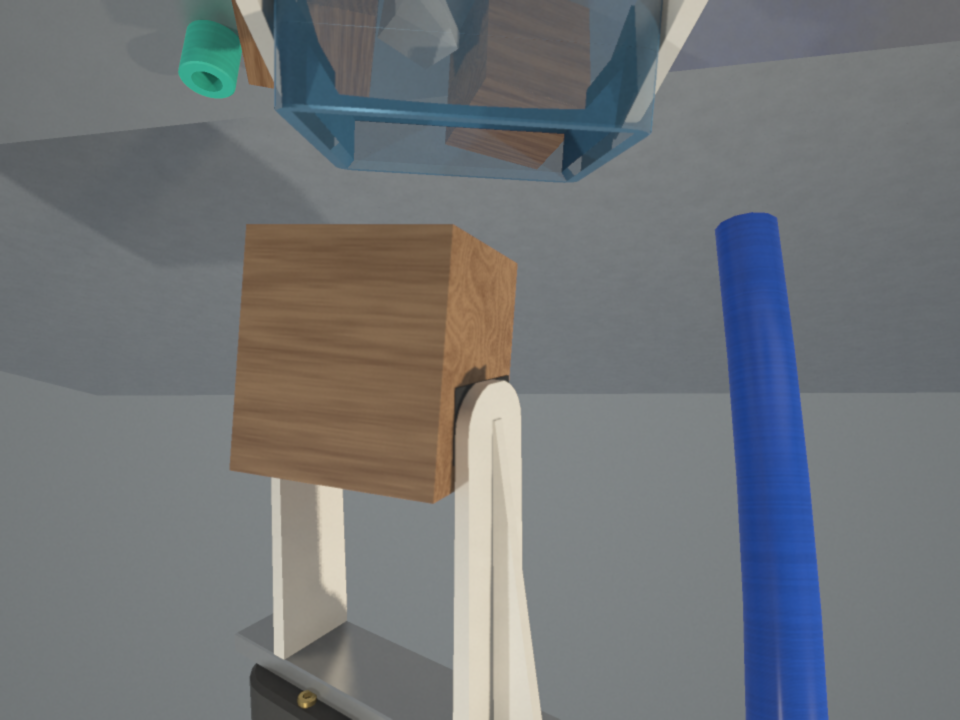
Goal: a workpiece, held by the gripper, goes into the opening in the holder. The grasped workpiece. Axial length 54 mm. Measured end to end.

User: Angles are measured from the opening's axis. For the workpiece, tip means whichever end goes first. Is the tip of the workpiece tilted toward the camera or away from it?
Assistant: away
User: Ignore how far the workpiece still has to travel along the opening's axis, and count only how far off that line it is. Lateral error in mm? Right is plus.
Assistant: -14.3 mm
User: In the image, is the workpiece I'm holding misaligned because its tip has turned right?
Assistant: Yes
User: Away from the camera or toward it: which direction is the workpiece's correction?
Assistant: Toward the camera.
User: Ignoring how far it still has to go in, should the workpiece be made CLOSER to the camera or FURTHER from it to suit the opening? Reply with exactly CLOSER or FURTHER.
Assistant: CLOSER
